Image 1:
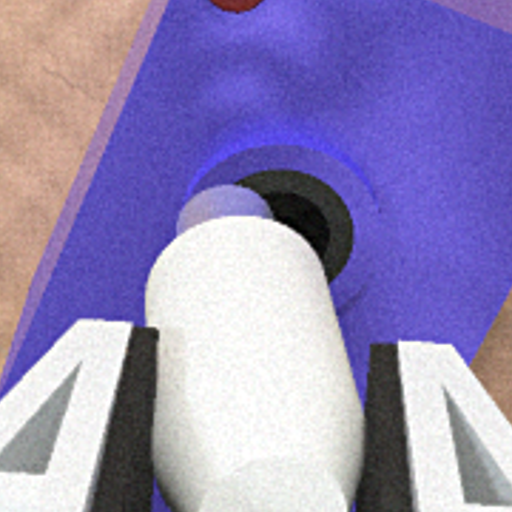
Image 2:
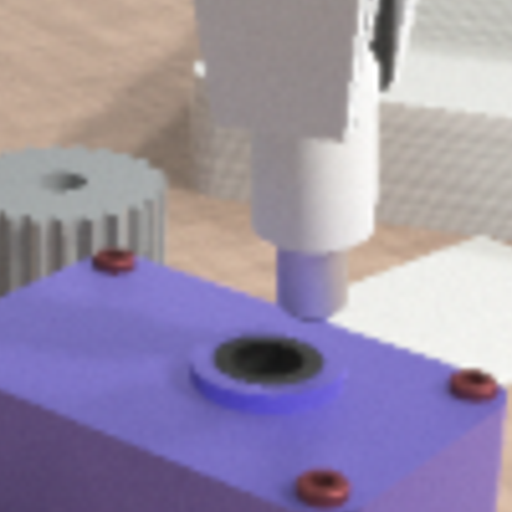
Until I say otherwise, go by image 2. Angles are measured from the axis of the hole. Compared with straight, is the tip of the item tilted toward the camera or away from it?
The tip is tilted 7° away from the camera.
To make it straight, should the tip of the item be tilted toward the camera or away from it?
The tip should be tilted 7° toward the camera.
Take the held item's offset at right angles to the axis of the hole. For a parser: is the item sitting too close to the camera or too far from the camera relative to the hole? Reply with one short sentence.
It is too far from the camera.
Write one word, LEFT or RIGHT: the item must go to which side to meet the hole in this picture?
LEFT
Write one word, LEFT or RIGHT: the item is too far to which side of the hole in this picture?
RIGHT
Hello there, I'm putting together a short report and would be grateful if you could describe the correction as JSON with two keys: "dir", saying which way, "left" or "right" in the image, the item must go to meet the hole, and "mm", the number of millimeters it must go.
{"dir": "left", "mm": 5.9}
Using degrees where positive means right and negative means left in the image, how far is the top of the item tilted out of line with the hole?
-2°
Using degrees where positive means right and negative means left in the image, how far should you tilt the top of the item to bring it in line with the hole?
2°
